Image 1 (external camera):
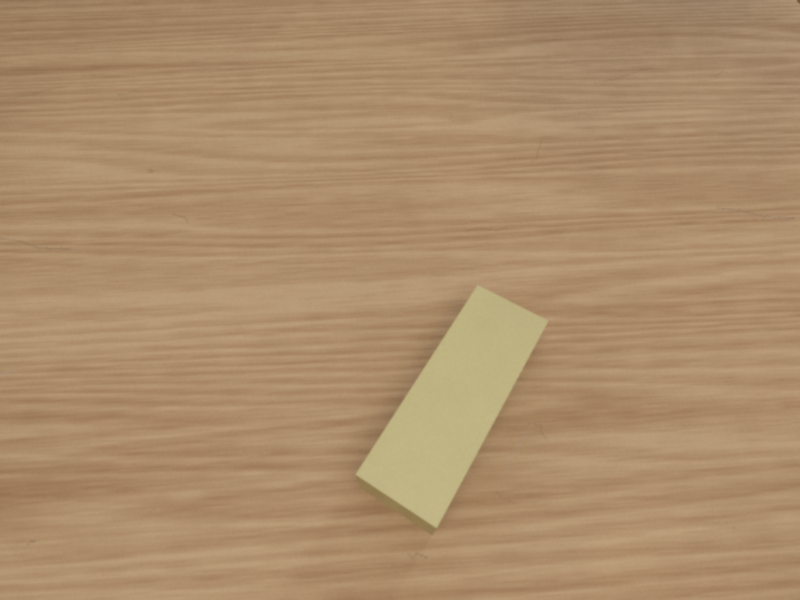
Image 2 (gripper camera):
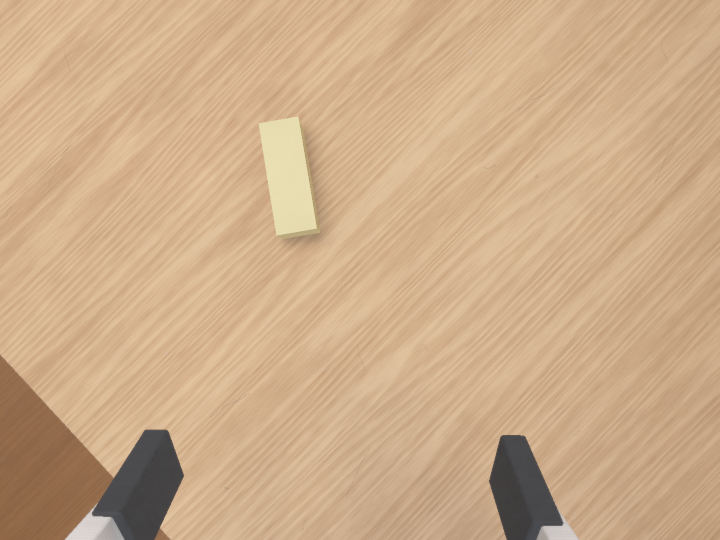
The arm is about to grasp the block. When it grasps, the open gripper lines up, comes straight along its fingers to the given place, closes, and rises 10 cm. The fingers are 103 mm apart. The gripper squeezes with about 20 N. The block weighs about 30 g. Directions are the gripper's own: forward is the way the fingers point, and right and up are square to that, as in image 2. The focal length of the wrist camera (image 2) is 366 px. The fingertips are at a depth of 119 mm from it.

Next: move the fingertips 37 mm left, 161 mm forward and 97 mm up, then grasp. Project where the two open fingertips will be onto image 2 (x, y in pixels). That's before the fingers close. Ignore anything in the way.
(203, 103) and (375, 103)

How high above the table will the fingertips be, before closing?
33 mm

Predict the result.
The fingers miss it, and close on air.

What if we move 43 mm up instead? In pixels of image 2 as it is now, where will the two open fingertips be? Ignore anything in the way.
(141, 349) and (520, 353)

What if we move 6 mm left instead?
(158, 453) and (474, 458)
